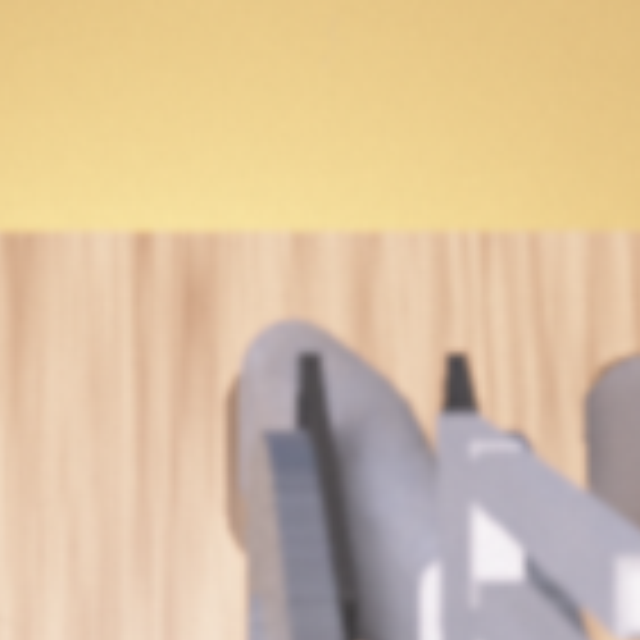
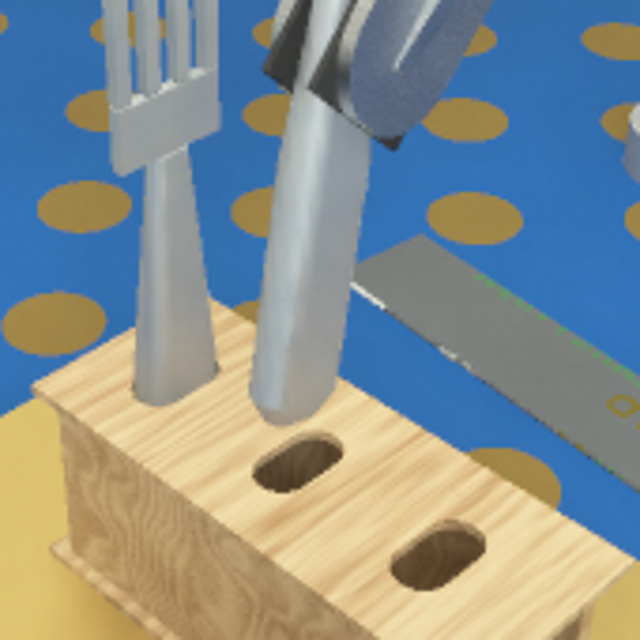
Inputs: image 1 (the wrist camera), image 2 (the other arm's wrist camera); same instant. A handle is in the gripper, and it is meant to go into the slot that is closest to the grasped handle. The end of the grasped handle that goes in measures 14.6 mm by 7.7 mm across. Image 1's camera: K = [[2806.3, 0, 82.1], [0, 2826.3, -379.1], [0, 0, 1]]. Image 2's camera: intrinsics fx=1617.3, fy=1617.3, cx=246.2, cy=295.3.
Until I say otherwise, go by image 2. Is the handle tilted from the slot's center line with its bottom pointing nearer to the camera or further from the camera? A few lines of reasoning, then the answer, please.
Bottom at (288, 415)
30 mm back along its center line: (316, 220)
If it were straight, that would be at (291, 240)
The difference has a component of 26.2 px further from the camera
At about 4.19 px/mm, that's 26.2 / 4.19 = 6.3 mm
Its top leans asin(6.3 / 30) = 12° that way, so its bottom points nearer to the camera
Final answer: Nearer

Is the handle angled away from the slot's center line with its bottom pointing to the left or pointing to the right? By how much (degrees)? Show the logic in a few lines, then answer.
Bottom at (288, 415)
30 mm back along its center line: (316, 220)
If it were straight, that would be at (291, 240)
The difference has a component of 24.1 px to the right
At about 7.52 px/mm, that's 24.1 / 7.52 = 3.2 mm
Its top leans asin(3.2 / 30) = 6° that way, so its bottom points to the left
Final answer: Left, 6 degrees

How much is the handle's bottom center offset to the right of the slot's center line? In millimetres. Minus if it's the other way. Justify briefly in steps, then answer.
Bottom at (288, 415), slot at (298, 460)
Gap along the axis ≈ 9.8 mm
Pushed straight in, it lands at (288, 466)
Its miss has a component of 10.2 px to the left
Scale that way ≈ 6.85 px/mm
Offset = 10.2 / 6.85 = 1.5 mm
Final answer: -1.5

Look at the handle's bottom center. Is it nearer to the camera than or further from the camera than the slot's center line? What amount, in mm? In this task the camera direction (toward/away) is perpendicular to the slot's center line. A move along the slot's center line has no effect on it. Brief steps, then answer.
Bottom at (288, 415), slot at (298, 460)
Gap along the axis ≈ 9.8 mm
Pushed straight in, it lands at (288, 466)
Its miss has a component of 6.1 px nearer to the camera
Scale that way ≈ 4.61 px/mm
Offset = 6.1 / 4.61 = 1.3 mm
Final answer: Nearer, 1.3 mm
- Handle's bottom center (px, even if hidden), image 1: (289, 418)
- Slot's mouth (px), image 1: (283, 461)
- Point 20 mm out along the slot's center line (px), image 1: (291, 432)
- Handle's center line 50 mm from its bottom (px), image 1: (382, 533)
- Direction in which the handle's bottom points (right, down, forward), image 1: [-0.03, 0.16, 0.99]
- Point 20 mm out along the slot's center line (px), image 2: (300, 353)
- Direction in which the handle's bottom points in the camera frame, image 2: [-0.11, 0.91, 0.41]
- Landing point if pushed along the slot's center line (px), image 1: (285, 433)
